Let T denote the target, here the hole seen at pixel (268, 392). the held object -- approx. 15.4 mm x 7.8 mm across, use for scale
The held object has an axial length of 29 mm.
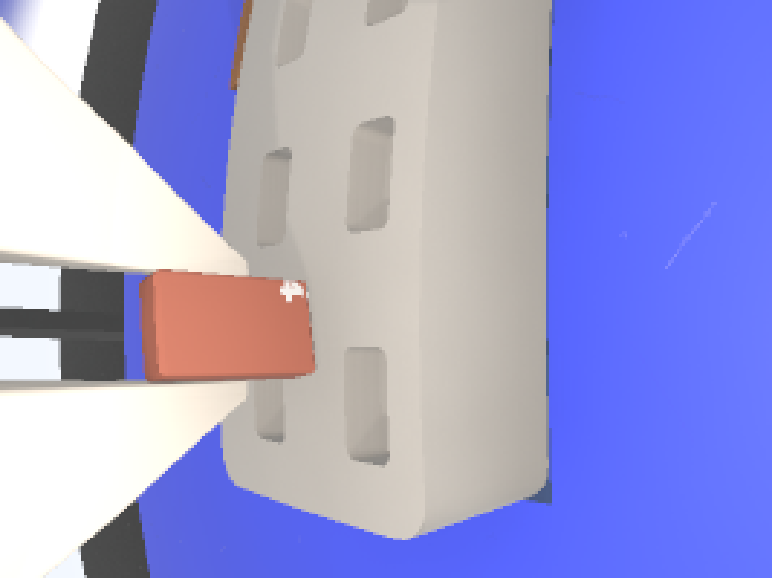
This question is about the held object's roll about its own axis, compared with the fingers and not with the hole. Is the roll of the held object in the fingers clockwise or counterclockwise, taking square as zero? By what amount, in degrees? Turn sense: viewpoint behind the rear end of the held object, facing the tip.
11 degrees counterclockwise

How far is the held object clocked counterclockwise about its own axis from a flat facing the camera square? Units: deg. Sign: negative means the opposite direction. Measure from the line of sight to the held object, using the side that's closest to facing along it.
11

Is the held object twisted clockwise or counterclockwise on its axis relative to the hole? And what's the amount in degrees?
11 degrees counterclockwise

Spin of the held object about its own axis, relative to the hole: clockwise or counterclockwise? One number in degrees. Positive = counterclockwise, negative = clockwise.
11

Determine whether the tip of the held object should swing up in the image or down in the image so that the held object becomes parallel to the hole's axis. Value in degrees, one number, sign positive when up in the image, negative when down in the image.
0

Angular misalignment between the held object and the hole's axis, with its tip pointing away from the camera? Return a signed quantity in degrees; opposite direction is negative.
0

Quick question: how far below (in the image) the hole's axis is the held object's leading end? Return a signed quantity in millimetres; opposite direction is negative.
-11

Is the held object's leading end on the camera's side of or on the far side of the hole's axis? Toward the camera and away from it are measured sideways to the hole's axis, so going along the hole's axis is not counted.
camera's side

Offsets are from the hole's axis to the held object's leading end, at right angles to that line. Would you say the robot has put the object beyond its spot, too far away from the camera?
No

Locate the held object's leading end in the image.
(301, 330)

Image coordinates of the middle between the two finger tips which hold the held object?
(241, 330)

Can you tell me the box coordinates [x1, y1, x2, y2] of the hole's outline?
[253, 342, 286, 445]

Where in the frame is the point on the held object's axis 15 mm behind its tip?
(226, 328)

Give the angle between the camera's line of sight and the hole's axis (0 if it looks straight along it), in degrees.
58

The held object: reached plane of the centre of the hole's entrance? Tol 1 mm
yes

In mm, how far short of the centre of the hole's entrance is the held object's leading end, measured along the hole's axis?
0 mm

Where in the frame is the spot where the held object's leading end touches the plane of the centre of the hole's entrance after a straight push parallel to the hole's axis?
(302, 330)

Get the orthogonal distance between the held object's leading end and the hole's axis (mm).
16

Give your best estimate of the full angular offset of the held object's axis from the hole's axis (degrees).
0
